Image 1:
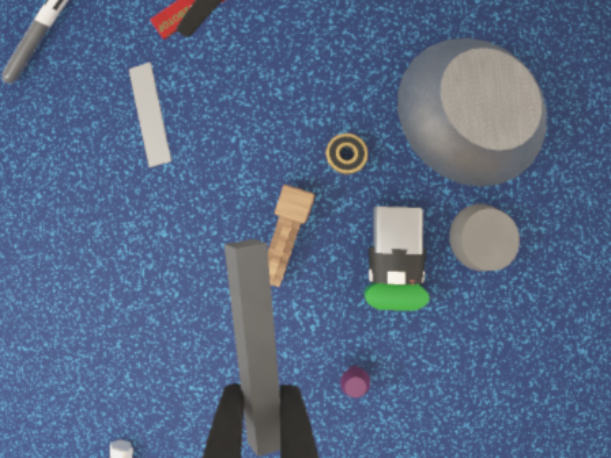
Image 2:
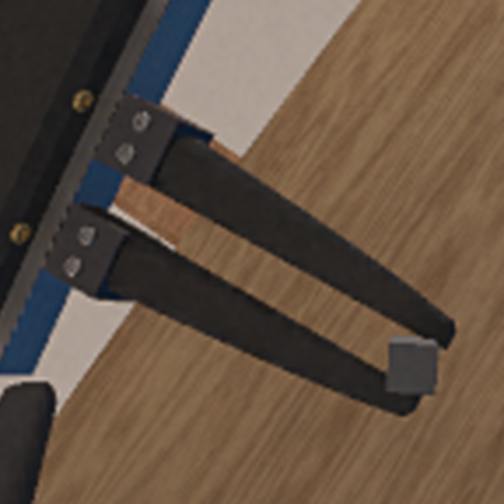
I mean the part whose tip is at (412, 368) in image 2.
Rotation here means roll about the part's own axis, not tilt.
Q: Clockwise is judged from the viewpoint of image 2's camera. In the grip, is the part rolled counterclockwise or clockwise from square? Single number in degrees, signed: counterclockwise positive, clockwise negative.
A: 23
